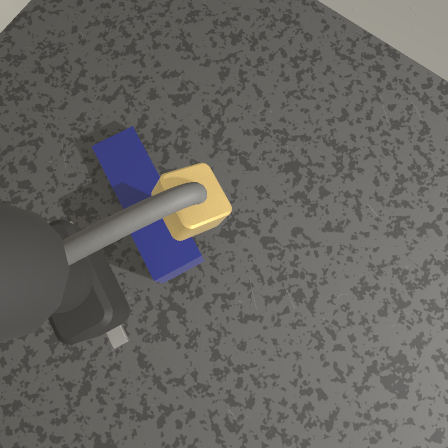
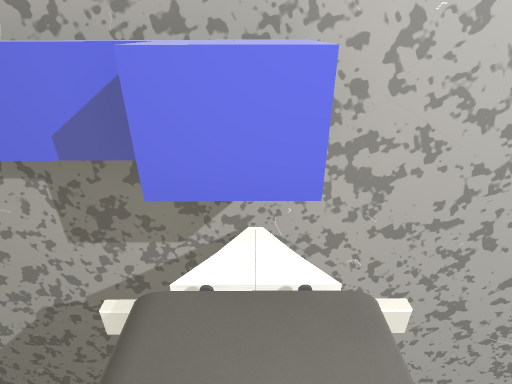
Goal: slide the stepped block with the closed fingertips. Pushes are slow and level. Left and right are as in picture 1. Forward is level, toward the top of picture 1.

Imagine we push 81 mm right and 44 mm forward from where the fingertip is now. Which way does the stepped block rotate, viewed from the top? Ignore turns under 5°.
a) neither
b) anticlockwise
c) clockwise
b
